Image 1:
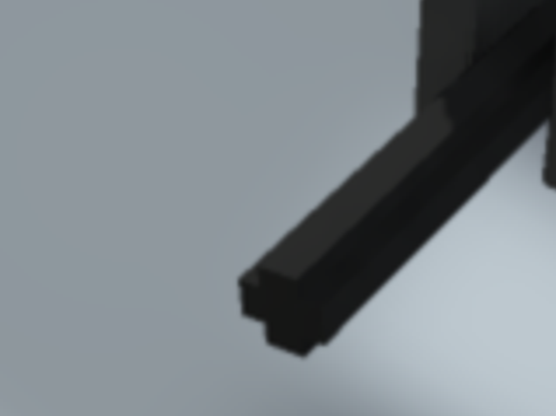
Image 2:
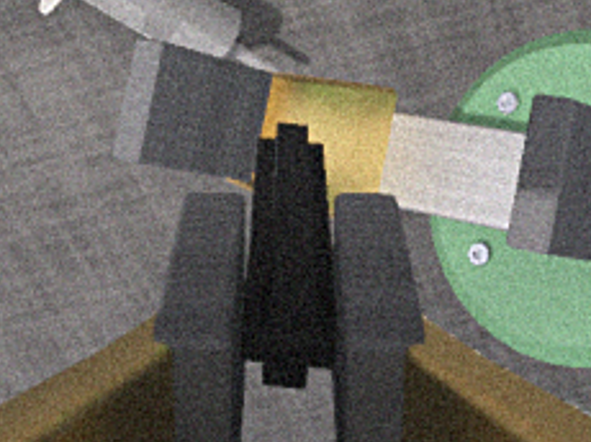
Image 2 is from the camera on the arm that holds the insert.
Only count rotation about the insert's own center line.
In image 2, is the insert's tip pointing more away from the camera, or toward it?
away
